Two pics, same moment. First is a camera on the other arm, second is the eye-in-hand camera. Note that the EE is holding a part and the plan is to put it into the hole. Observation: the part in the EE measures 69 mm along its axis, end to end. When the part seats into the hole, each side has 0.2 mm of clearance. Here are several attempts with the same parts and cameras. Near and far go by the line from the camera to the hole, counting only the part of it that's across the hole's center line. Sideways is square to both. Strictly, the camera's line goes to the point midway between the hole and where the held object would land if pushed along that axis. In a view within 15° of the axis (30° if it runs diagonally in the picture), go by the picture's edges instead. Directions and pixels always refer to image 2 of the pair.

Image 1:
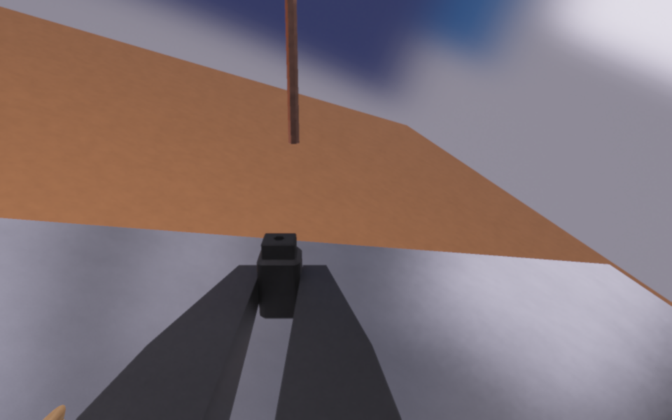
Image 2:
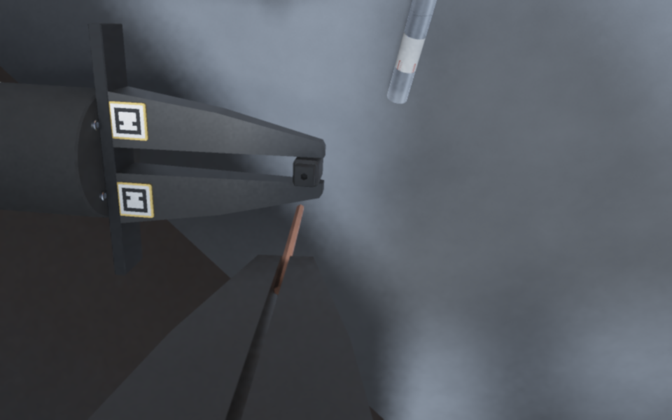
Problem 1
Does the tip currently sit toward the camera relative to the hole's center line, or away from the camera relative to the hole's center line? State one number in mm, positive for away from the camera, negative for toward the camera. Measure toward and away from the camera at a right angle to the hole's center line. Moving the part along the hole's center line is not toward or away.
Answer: 3.3
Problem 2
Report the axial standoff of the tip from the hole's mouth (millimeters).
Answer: 27.5

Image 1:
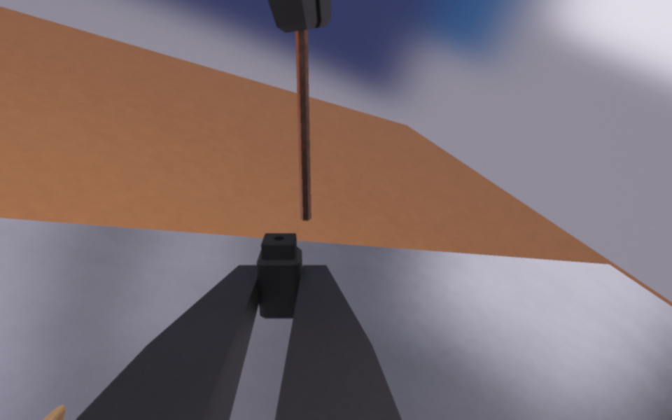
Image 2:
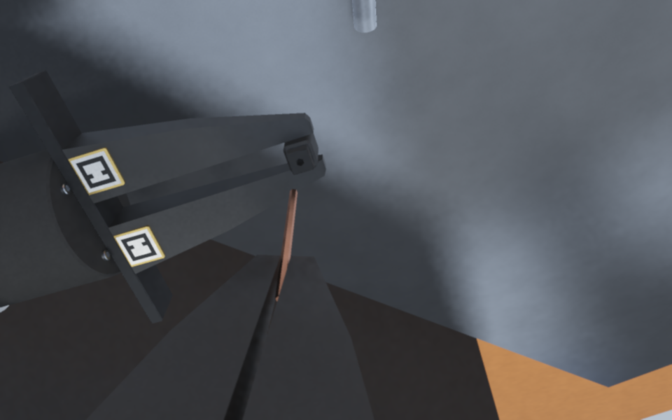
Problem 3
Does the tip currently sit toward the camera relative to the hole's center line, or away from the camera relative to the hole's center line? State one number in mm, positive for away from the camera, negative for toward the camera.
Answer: 9.7
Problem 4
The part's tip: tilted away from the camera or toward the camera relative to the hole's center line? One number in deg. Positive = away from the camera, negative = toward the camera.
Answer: 0
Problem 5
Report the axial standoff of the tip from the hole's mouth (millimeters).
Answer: 7.8

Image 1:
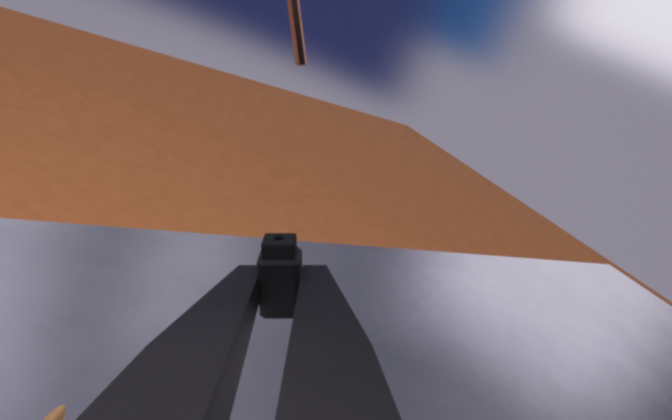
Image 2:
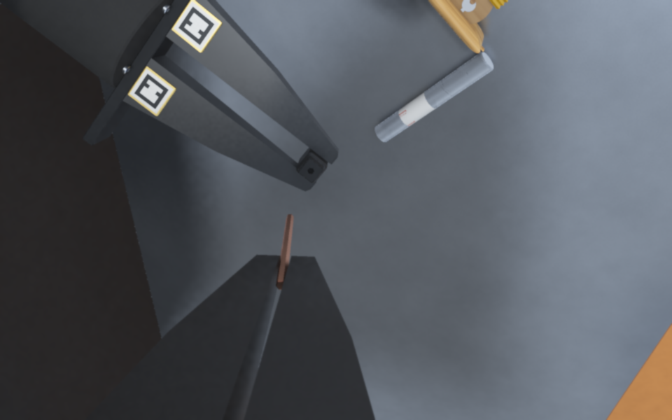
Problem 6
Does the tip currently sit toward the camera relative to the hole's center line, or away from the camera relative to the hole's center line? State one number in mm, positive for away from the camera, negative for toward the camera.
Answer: 7.0
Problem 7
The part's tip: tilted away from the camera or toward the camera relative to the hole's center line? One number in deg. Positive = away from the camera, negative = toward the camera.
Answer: 6
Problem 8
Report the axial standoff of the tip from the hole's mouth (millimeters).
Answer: 48.9

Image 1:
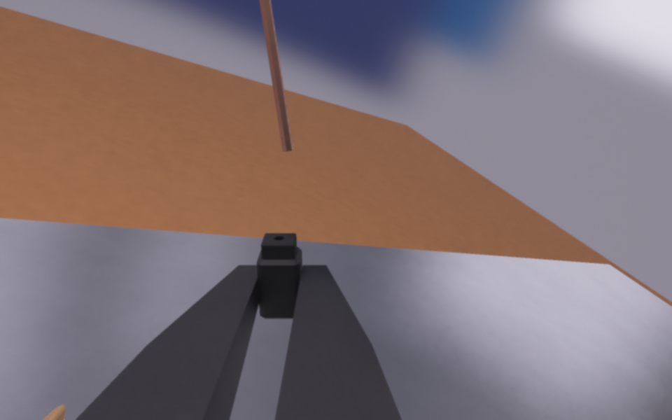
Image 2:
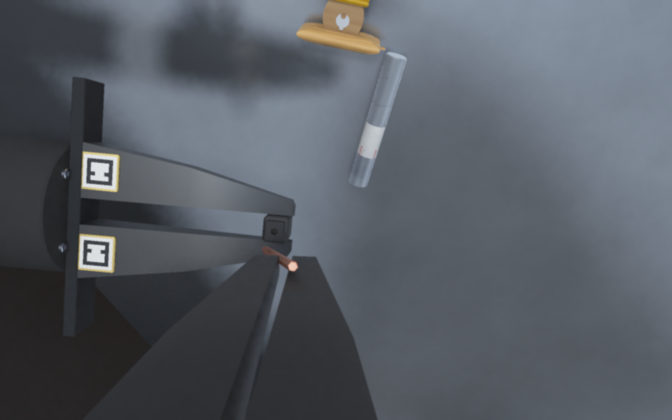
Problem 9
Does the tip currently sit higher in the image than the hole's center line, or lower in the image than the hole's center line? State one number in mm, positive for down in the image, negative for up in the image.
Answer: 3.5
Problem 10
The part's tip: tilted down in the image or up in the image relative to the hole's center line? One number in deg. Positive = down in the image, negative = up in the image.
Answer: 7
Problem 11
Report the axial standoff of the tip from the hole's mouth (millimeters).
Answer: 26.0

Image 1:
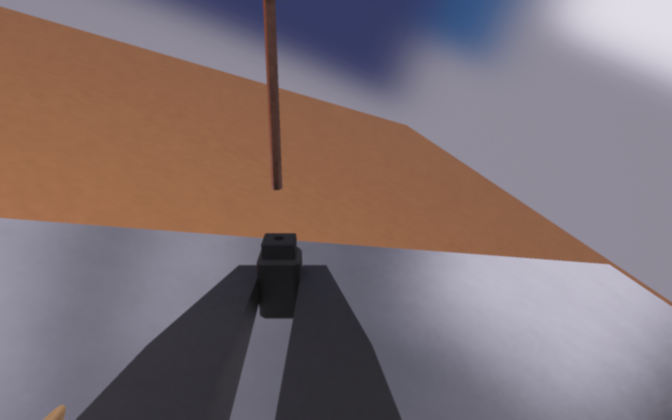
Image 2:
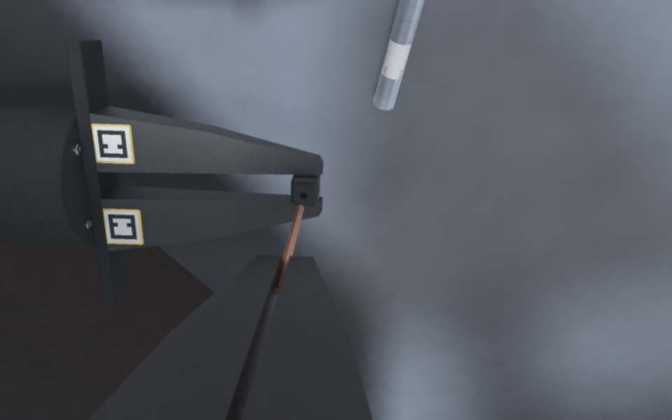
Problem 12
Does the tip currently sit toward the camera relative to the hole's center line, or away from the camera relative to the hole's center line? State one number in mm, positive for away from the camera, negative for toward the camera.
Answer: 0.0
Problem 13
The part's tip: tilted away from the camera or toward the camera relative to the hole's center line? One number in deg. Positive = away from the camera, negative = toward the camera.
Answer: 0
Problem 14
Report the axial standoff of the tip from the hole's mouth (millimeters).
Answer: 15.0

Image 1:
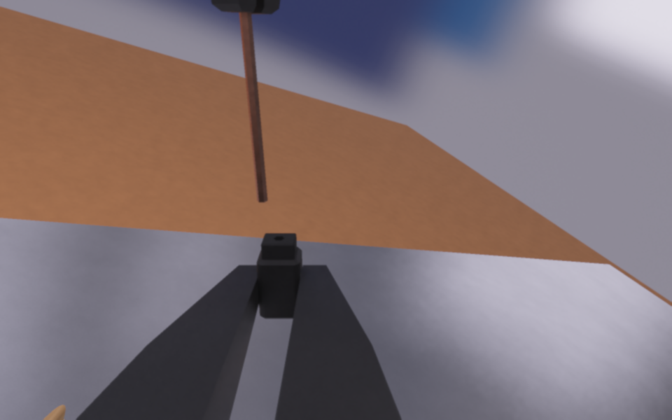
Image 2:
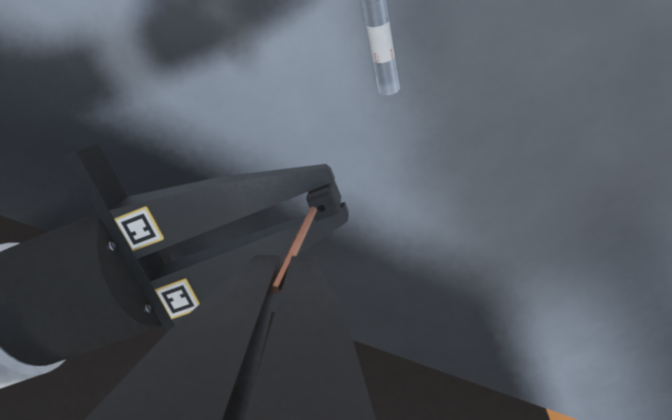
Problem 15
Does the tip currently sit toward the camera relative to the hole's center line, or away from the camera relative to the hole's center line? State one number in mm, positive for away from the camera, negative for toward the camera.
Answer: -2.7
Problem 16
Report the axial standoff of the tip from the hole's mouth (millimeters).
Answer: 11.8
